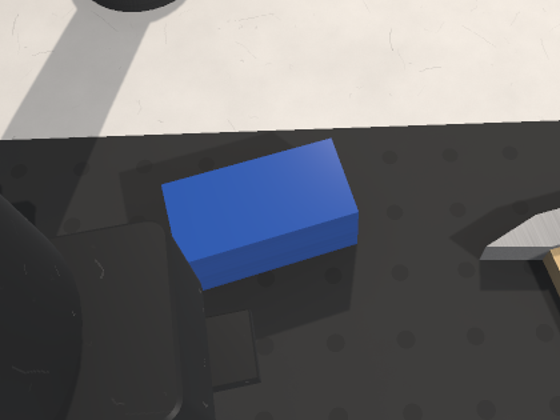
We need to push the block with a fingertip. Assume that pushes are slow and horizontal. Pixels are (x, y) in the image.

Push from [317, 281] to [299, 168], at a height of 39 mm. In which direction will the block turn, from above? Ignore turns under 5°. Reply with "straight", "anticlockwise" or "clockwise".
anticlockwise
